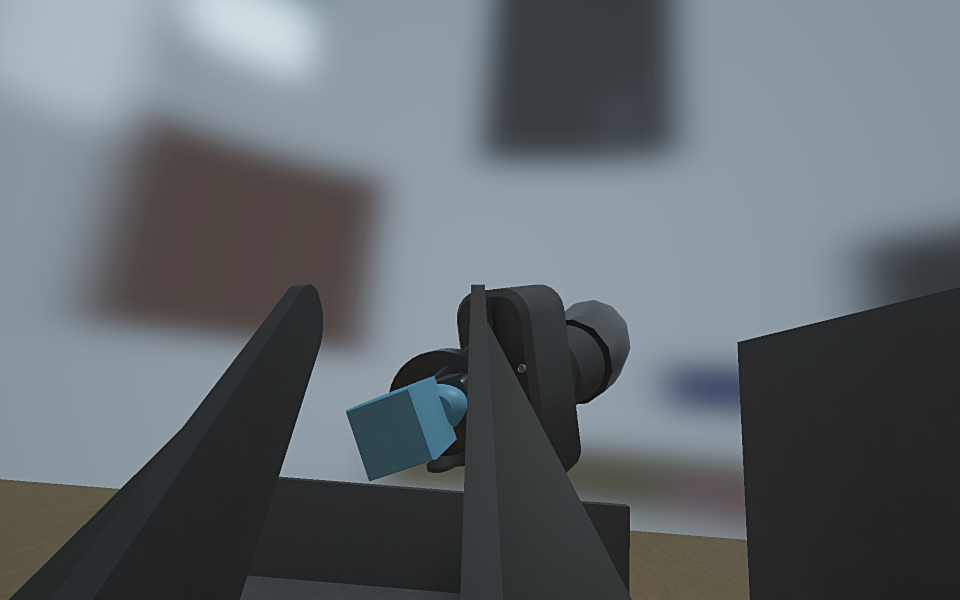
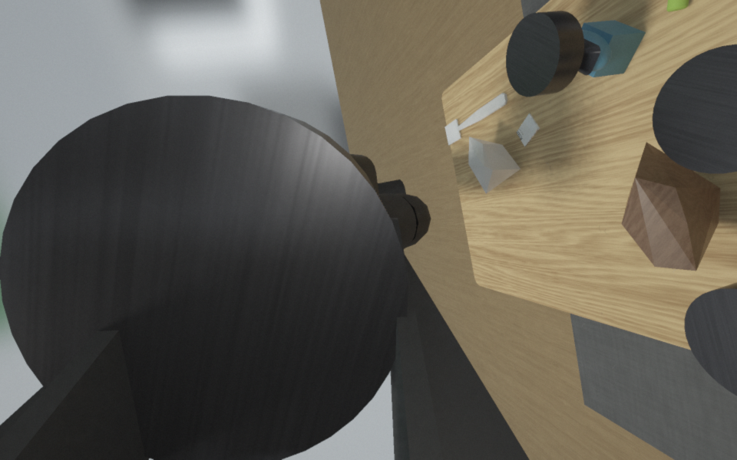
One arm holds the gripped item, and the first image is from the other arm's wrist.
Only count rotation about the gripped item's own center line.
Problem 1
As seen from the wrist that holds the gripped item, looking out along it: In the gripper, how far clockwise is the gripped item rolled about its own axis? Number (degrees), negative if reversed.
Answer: +14.7

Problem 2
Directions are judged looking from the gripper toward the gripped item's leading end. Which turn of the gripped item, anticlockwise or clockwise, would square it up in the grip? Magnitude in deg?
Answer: 14.7° anticlockwise

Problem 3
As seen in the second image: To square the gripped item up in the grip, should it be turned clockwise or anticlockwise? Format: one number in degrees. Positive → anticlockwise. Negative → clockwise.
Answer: +14.7

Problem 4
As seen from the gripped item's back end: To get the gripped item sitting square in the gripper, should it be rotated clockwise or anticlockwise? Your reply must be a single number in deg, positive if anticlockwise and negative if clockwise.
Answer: +14.7
